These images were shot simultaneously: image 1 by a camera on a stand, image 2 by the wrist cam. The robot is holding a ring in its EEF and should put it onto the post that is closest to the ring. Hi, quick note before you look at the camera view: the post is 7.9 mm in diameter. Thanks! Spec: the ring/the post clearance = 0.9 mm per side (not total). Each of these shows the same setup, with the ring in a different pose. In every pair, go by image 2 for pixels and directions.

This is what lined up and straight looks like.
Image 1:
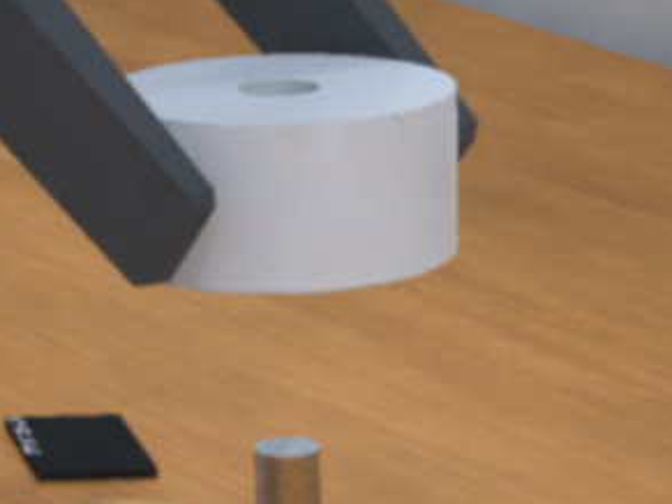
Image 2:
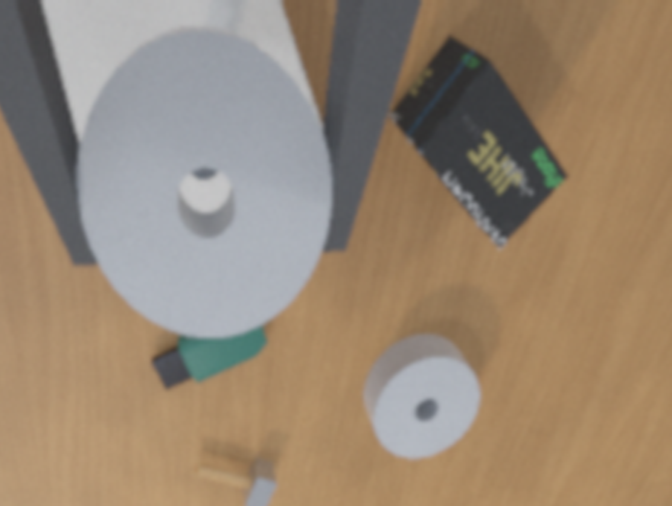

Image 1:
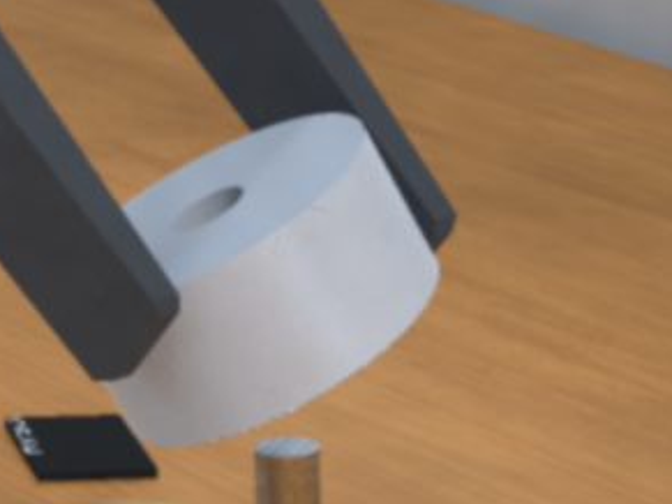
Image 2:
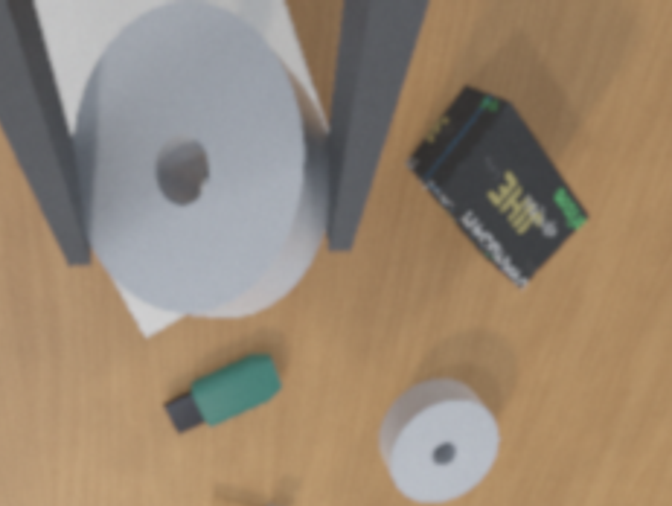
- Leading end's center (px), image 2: (225, 192)
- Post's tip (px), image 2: (223, 185)

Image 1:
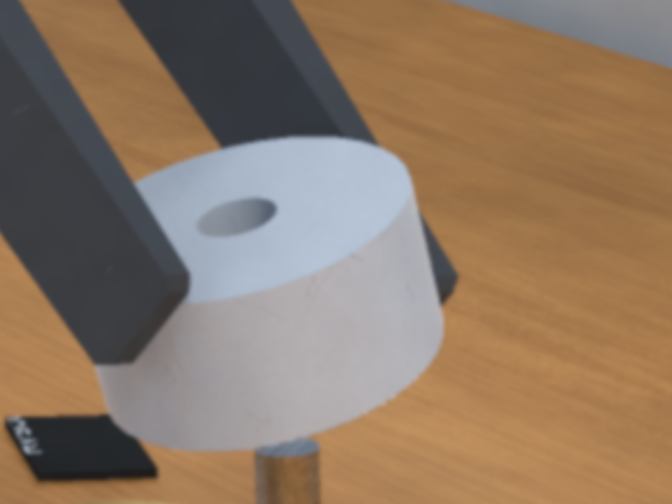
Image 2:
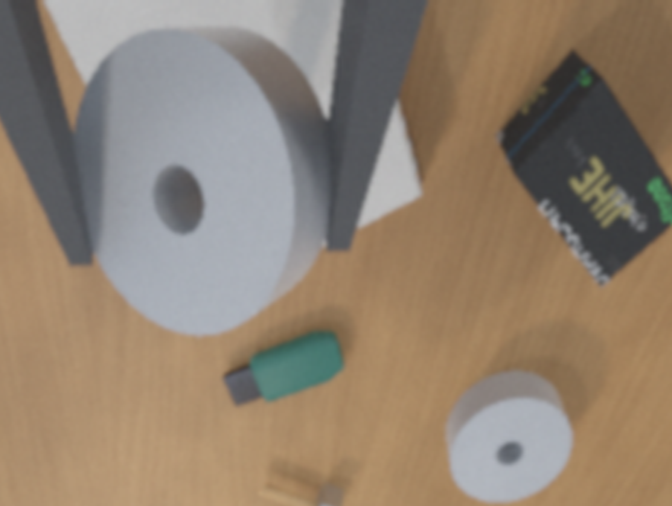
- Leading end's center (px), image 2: (230, 180)
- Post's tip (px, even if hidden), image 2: (242, 177)

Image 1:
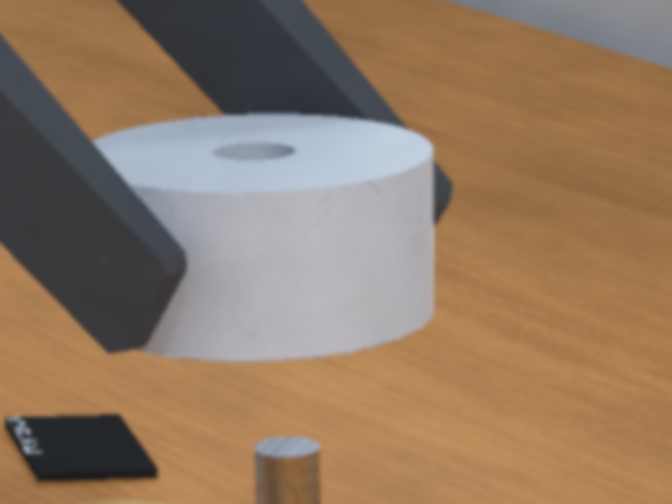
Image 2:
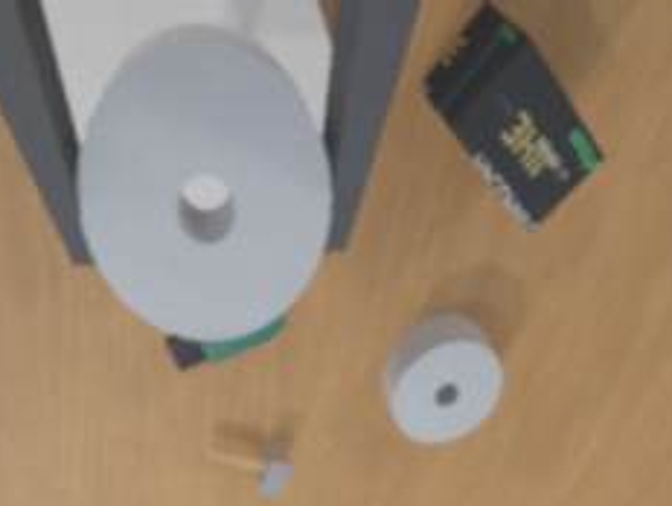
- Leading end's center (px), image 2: (205, 178)
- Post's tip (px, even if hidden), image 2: (226, 153)

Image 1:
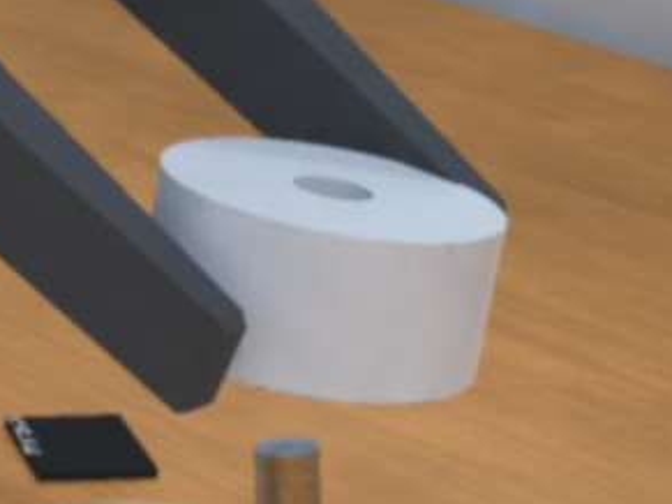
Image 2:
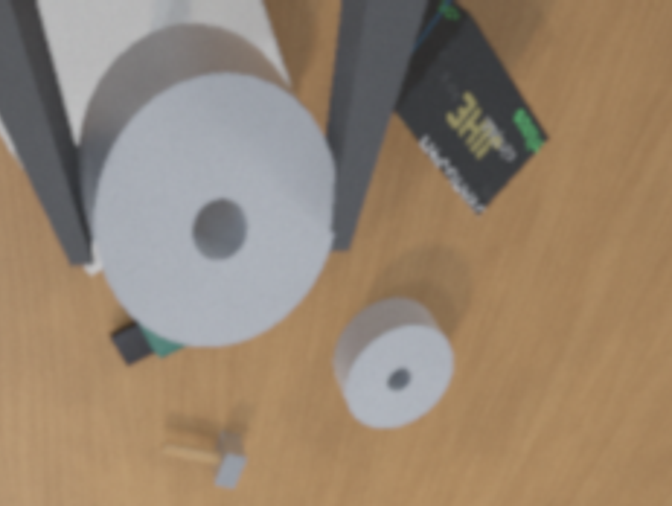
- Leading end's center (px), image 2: (193, 174)
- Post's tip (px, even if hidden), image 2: (175, 148)

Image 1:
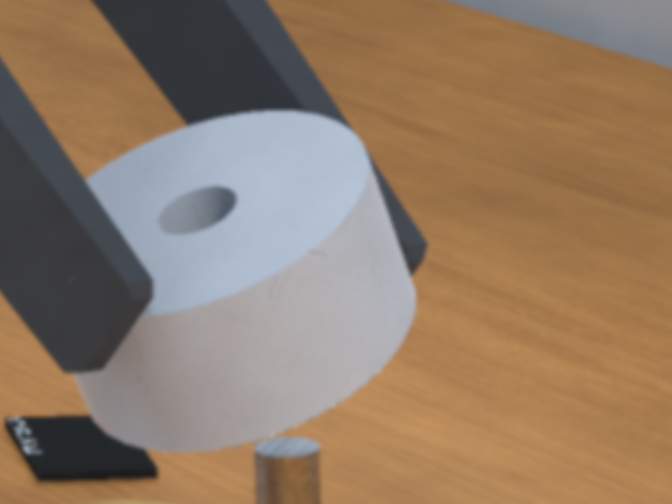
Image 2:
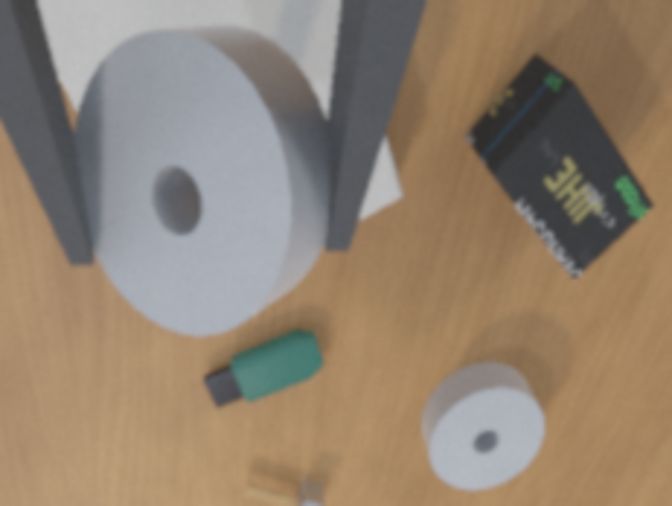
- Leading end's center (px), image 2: (231, 180)
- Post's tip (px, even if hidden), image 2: (251, 185)
